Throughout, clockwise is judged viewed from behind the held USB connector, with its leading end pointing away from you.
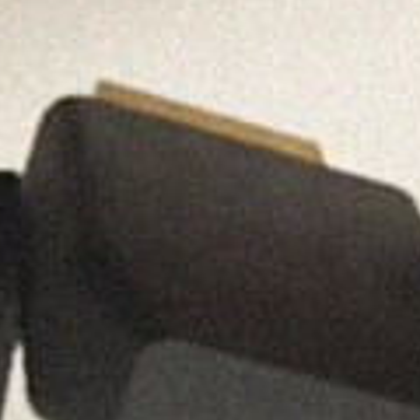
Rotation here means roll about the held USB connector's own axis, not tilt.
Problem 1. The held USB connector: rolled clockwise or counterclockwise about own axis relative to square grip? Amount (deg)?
18° clockwise
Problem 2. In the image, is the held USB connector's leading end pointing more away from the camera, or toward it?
Away
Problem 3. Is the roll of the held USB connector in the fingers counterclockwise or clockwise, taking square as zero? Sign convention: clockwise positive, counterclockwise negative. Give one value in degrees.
18
